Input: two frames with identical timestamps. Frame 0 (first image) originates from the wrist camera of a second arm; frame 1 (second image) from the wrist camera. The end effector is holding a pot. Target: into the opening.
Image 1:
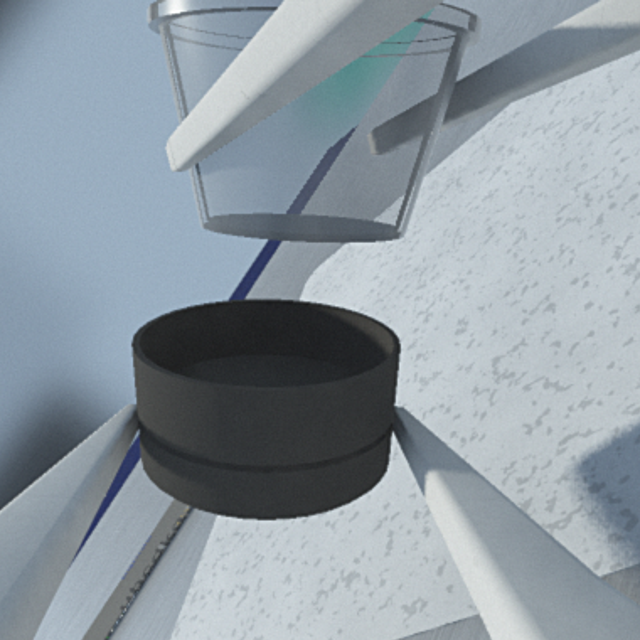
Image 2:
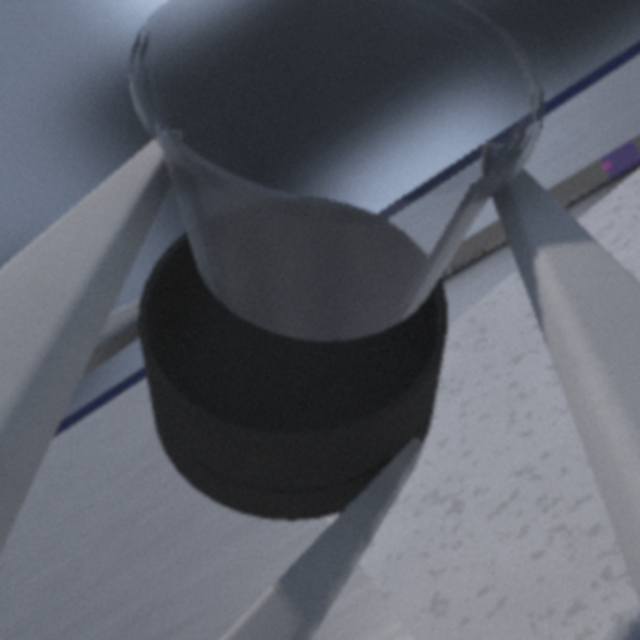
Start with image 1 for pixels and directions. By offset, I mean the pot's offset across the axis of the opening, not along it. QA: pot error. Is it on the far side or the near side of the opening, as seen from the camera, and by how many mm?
Near side, 1.6 mm

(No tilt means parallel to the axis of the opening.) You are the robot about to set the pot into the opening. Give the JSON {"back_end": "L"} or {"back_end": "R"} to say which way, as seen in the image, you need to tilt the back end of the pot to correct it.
{"back_end": "L"}

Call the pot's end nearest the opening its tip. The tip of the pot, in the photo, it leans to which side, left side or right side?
left

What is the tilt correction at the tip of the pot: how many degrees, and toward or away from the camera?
5° away from the camera

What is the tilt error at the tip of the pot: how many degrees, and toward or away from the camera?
5° toward the camera
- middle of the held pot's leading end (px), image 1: [302, 229]
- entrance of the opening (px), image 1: [266, 337]
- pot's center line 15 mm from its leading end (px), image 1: [307, 129]
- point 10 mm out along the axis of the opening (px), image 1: [267, 281]
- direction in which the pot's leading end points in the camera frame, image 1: [-0.04, 0.93, 0.38]
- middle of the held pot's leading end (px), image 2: [318, 245]
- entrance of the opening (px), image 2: [295, 305]
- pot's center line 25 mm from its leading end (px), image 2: [338, 100]
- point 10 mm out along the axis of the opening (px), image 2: [295, 262]
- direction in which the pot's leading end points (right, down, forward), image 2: [-0.14, 0.74, 0.66]
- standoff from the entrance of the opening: 19.3 mm
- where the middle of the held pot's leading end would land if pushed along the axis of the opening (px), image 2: [316, 331]
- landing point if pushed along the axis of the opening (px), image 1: [298, 340]

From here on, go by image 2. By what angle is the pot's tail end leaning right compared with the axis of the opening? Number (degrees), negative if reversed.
5

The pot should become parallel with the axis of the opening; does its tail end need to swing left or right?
left
